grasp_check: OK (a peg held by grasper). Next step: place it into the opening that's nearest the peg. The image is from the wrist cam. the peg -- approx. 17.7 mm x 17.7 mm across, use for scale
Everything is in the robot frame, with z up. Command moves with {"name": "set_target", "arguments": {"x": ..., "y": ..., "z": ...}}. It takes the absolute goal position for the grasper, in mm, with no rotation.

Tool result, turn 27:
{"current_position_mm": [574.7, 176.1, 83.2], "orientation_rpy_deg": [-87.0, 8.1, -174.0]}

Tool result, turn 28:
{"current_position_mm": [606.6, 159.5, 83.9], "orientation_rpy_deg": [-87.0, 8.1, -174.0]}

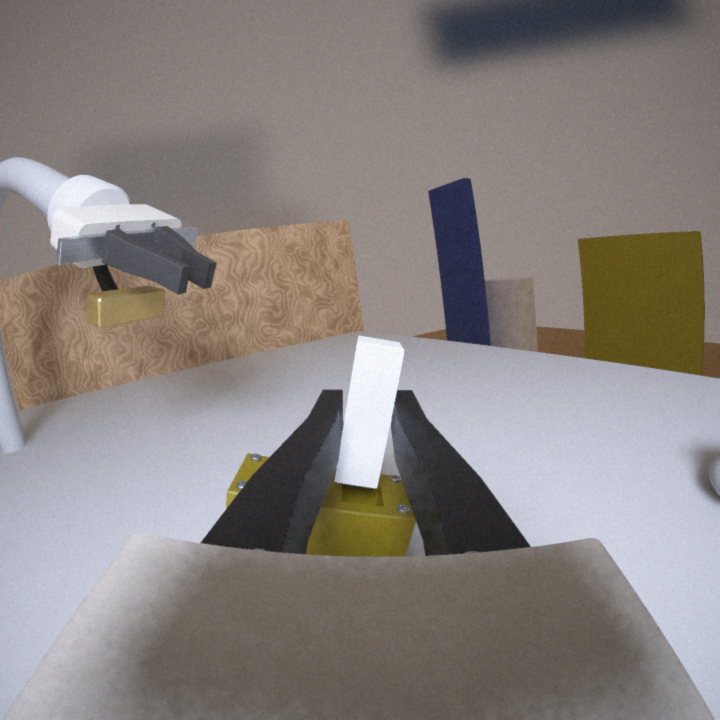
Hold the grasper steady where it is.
{"name": "set_target", "arguments": {"x": 606.6, "y": 159.5, "z": 83.9}}
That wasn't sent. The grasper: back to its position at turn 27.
{"name": "set_target", "arguments": {"x": 574.7, "y": 176.1, "z": 83.2}}
